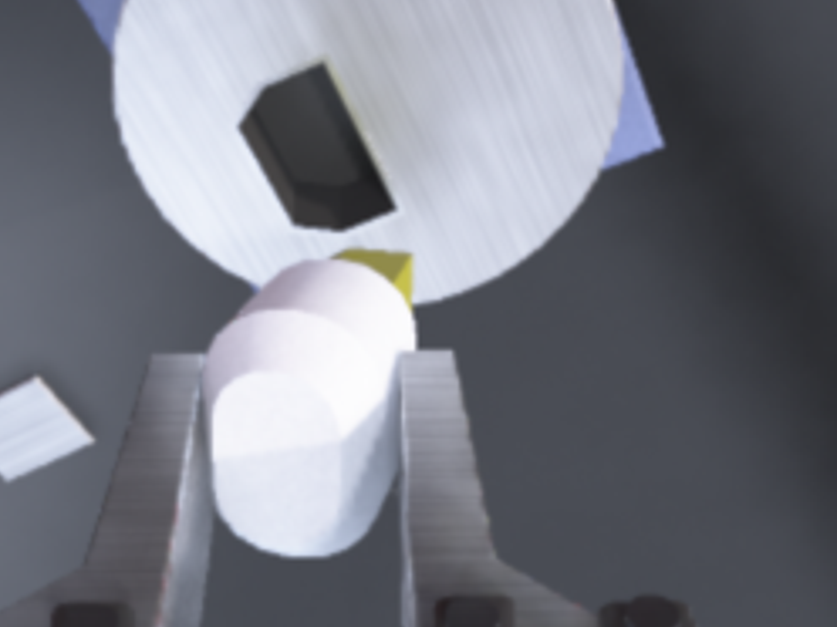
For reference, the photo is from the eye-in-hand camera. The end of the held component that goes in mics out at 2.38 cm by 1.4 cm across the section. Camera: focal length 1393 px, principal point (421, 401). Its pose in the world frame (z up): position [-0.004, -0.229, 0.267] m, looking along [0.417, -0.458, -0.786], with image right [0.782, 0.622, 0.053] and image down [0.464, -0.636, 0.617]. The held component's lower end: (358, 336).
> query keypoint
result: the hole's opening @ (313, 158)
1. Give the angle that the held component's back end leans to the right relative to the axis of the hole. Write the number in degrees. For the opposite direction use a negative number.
-14
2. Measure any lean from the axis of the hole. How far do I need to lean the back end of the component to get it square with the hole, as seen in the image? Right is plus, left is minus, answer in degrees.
14°
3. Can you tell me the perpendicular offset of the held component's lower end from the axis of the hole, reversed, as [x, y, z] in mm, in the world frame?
[-12.4, 7.1, 0.0]
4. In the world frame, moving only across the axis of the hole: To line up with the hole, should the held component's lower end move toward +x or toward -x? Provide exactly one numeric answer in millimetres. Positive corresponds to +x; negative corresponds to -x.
-12.4
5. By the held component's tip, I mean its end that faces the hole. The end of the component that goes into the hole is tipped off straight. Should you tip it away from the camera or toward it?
toward
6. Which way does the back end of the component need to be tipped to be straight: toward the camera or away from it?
The back end needs to be tipped away from the camera.
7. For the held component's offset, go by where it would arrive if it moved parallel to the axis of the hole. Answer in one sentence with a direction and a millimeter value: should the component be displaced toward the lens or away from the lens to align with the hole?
It should be displaced 13.2 mm toward the lens.
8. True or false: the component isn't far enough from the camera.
False
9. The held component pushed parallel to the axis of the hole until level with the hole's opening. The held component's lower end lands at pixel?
(355, 241)
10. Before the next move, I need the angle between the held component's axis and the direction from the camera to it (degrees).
24
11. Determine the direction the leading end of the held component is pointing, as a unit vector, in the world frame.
[0.34, -0.06, -0.94]
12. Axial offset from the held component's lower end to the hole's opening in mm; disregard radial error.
23.3 mm
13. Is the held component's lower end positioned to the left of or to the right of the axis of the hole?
right
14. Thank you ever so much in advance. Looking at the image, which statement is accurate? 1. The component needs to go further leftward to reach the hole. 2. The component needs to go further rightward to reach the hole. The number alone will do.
1
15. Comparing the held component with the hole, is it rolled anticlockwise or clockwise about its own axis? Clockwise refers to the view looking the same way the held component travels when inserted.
clockwise
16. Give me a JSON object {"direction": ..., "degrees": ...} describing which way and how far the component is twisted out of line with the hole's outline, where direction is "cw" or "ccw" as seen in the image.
{"direction": "cw", "degrees": 24}
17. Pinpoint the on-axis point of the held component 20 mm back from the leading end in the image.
(319, 394)
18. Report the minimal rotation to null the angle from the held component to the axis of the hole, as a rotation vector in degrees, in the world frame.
[3, 20, 0]
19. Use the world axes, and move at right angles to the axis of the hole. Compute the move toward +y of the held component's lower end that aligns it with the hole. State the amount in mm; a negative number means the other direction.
7.1
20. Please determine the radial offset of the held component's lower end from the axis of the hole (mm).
14.3
